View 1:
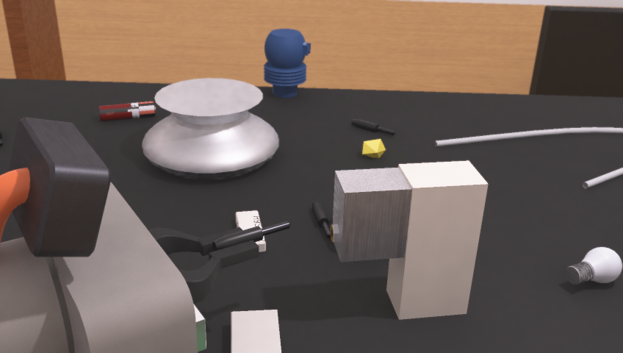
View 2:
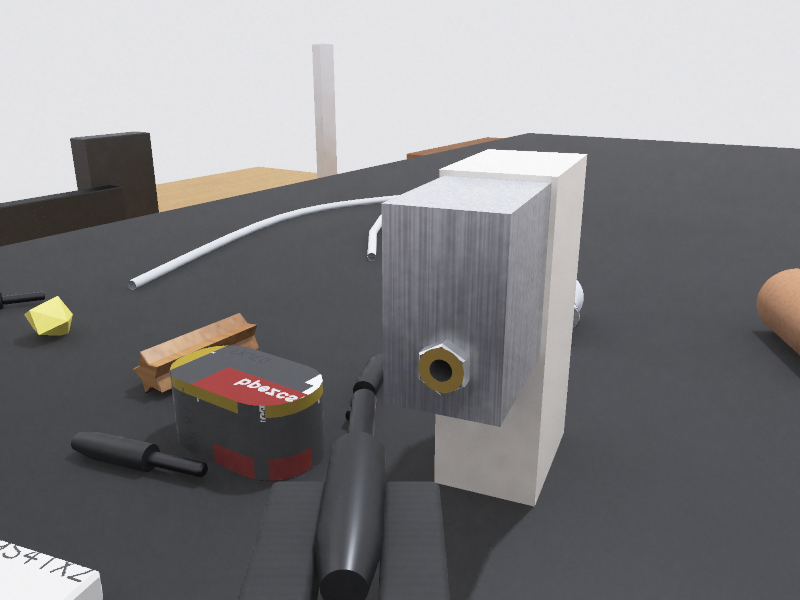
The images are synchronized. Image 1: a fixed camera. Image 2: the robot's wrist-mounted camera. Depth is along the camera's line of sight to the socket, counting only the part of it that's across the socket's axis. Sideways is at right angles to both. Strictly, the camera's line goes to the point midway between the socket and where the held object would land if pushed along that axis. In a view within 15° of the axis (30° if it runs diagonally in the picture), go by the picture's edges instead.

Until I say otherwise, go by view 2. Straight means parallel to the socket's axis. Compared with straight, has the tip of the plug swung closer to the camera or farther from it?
farther
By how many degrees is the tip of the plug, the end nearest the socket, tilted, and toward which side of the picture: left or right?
17.6° to the left
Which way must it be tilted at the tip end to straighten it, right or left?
right
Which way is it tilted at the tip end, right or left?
left
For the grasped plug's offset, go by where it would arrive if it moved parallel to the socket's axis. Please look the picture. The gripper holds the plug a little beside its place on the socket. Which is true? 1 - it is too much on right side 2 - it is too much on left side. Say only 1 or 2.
2
